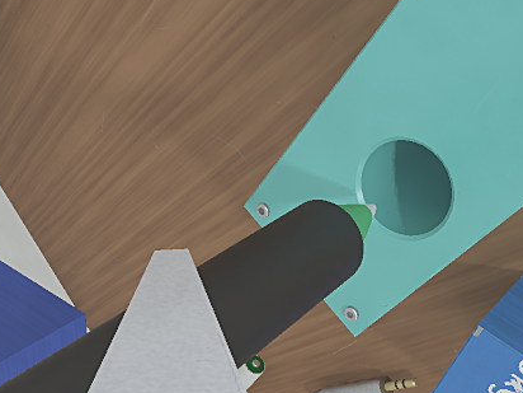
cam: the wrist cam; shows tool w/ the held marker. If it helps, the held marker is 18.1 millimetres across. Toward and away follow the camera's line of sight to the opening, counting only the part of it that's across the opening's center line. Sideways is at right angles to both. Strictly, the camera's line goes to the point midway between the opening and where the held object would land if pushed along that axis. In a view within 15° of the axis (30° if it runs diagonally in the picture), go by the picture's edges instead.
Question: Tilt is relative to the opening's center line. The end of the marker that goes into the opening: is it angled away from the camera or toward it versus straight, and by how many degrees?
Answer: Away from the camera, 3°
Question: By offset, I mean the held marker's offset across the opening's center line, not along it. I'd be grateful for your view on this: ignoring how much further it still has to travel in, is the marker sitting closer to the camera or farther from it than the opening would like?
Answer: farther
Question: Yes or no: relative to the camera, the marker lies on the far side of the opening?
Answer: Yes
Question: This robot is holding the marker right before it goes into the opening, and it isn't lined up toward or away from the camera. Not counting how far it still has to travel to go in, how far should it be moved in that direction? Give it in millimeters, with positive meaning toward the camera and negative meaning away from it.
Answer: +4.1 mm
